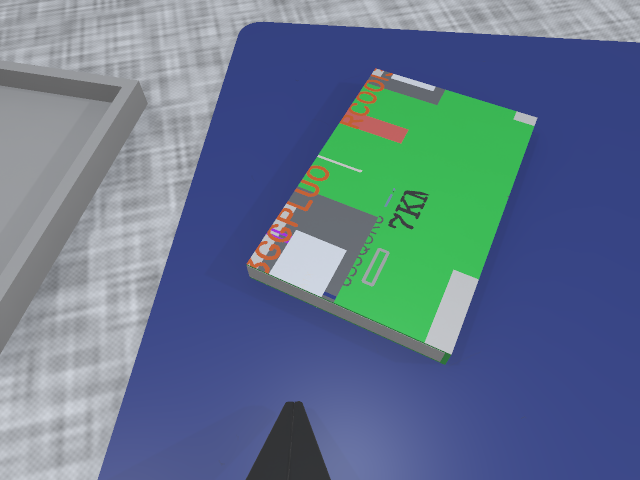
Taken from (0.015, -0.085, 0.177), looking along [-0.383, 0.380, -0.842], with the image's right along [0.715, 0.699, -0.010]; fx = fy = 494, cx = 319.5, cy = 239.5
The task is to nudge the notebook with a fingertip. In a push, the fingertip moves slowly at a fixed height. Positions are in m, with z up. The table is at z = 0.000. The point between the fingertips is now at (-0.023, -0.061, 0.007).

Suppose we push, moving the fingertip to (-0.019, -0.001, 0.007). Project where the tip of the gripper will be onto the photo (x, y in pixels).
(415, 296)

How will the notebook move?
It slides, and turns counterclockwise by about 10° (seen from above).
